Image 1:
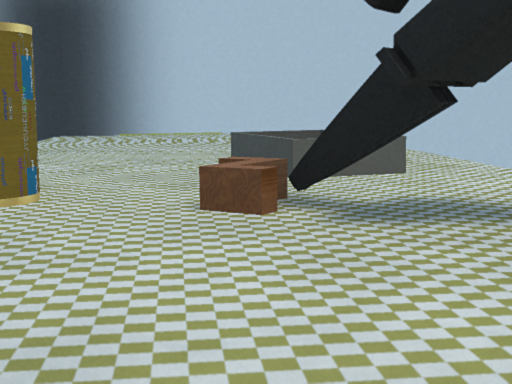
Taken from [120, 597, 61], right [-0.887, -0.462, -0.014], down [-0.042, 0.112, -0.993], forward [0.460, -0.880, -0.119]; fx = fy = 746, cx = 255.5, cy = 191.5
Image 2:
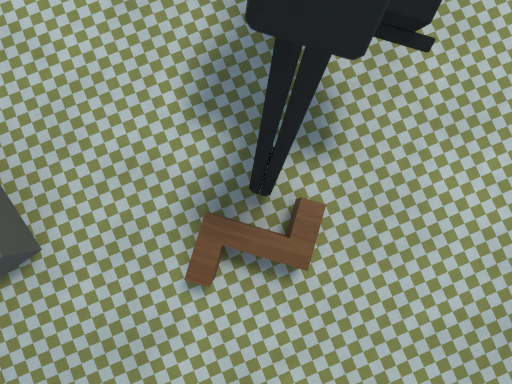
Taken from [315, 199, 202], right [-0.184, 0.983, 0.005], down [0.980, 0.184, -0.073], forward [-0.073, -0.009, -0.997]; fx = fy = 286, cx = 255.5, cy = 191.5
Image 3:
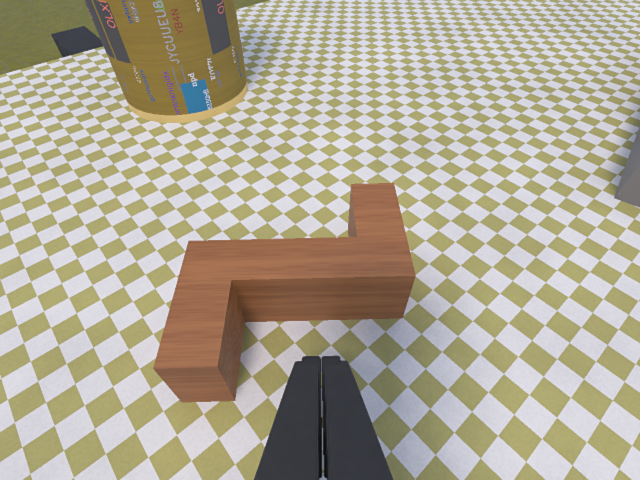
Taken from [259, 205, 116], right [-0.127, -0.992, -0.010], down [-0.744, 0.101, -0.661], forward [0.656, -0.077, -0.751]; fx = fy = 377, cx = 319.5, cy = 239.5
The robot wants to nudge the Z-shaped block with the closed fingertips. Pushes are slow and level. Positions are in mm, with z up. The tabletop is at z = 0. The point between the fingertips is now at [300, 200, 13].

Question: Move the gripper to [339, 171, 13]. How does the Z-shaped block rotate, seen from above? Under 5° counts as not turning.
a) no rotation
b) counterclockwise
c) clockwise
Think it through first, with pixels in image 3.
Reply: The push goes from [321, 372] to [389, 254].
In image 3, it goes mostly up.
The center of mass is at [299, 280].
The push's line passes right of the center of mass.
Pushing up, right of the center of mass, turns it counterclockwise.
Answer: b

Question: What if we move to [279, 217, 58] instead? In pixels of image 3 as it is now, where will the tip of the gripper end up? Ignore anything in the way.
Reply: [225, 410]

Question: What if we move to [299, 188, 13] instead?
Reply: [364, 370]

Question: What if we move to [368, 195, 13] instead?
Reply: [311, 205]

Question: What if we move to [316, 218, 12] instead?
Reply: [255, 331]
